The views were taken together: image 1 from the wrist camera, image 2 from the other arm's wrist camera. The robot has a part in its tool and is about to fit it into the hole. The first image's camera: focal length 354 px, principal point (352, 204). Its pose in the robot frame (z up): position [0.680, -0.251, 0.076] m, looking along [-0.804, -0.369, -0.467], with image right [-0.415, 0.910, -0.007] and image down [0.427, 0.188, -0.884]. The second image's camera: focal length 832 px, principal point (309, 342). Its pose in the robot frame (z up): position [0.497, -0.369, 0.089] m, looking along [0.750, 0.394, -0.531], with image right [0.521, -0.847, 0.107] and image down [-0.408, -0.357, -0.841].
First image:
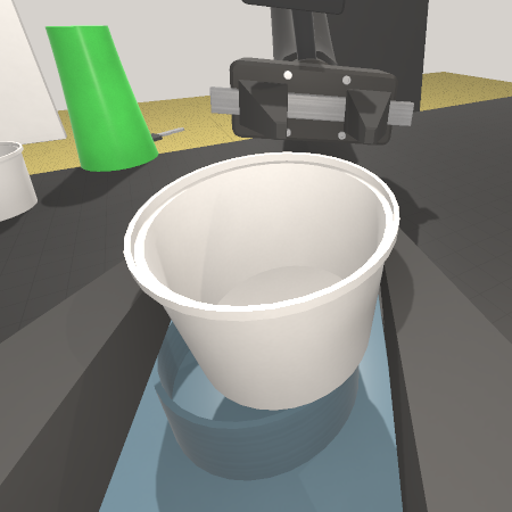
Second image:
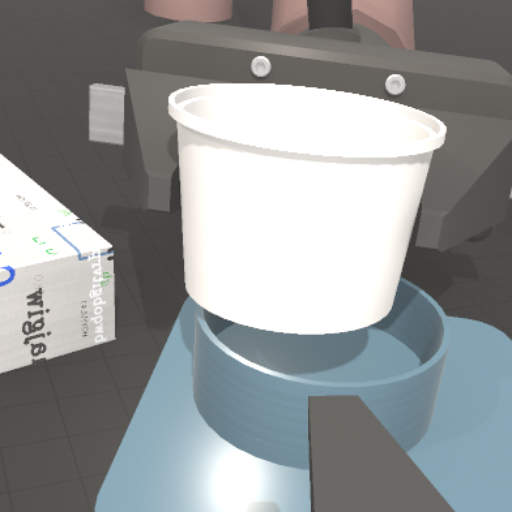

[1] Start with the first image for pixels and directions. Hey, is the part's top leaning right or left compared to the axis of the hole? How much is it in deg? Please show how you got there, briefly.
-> Leading end at (287, 323)
30 mm back along its center line: (273, 231)
If it were straight, that would be at (274, 223)
The difference has a component of 2.9 px left
At about 4.81 px/mm, that's 2.9 / 4.81 = 0.6 mm
Its top leans asin(0.6 / 30) = 1° that way, so its leading end points right
Final answer: Left, 1 degree
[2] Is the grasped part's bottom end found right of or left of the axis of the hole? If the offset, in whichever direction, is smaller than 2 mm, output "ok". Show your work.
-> Leading end at (287, 323), hole at (260, 328)
Gap along the axis ≈ 3.4 mm
Pushed straight in, it lands at (288, 333)
Its miss has a component of 27.1 px right
Scale that way ≈ 3.94 px/mm
Offset = 27.1 / 3.94 = 6.9 mm
Final answer: Right
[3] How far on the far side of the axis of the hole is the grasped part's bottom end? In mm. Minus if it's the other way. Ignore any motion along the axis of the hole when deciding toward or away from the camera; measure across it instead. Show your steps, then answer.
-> The first image: leading end at (287, 323), hole at (260, 328)
The second image: leading end at (289, 288), hole at (324, 312)
Let g be the gap along the axis, d the offset away from the first image's camera, and s the offset to the right in the first image
s ≈ 6.9 mm
In the first image it looks -0.8 mm out along the axis: 0.71 g + 0.71 d - 0.03 s = -0.8
In the second image it looks 4.0 mm out along the axis: 0.87 g - 0.48 d - 0.13 s = 4.0
Solving: g = 3.3 mm, d = -4.2 mm
Final answer: -4.2
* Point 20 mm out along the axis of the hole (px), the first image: (249, 267)
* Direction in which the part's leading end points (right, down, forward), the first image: [-0.01, 0.83, 0.56]
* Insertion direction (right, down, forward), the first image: [0.01, 0.88, 0.47]
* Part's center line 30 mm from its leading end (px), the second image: (305, 142)
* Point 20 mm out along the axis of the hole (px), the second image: (336, 223)
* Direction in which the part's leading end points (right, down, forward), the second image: [-0.11, 0.89, 0.44]
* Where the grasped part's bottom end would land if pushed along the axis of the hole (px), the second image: (288, 302)
